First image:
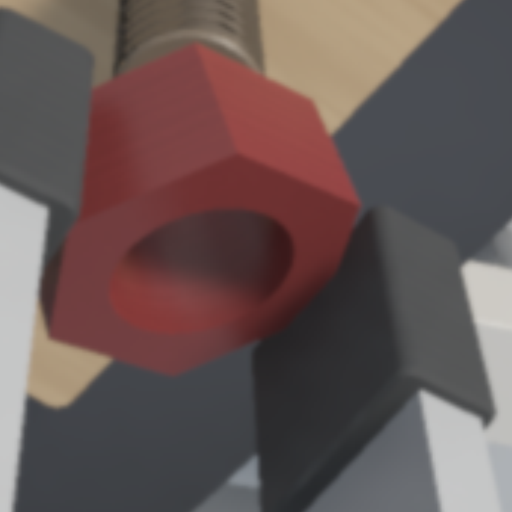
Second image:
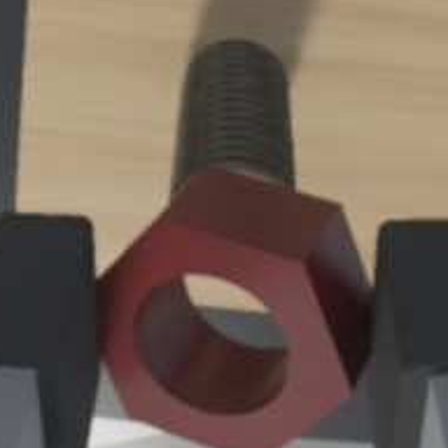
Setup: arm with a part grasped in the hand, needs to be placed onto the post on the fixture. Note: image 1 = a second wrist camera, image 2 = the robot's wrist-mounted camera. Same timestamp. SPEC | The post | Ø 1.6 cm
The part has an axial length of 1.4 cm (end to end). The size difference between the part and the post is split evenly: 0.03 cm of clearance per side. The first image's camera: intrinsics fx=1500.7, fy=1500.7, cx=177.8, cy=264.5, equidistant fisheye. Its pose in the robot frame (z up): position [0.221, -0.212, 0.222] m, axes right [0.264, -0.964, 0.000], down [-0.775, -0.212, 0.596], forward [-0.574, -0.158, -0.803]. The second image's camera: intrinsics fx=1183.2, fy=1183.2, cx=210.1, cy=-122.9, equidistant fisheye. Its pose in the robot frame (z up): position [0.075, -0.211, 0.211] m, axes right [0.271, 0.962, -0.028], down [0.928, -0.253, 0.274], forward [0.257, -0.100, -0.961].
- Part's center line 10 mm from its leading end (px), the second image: [222, 329]
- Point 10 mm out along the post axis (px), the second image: [231, 269]
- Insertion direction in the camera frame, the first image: [0.00, -0.60, 0.80]
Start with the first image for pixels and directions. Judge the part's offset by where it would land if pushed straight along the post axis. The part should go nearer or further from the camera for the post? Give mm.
Further, 1.1 mm.
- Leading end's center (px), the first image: [164, 161]
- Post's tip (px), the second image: [232, 221]
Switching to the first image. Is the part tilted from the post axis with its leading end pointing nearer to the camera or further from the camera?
Nearer
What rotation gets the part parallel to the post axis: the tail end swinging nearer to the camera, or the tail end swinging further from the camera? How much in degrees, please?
Nearer, 15°
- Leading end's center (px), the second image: [255, 283]
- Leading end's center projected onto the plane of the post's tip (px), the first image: [165, 91]
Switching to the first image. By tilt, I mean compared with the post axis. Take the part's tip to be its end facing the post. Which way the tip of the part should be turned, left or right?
It should be turned to the right.
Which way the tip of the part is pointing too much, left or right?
It points too much to the left.
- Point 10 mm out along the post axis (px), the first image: [189, 154]
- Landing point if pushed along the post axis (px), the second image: [254, 220]
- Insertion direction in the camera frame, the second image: [0.03, -0.27, 0.96]
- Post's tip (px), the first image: [189, 101]
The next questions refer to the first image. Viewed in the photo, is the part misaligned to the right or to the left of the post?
Left
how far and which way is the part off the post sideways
2.3 mm left
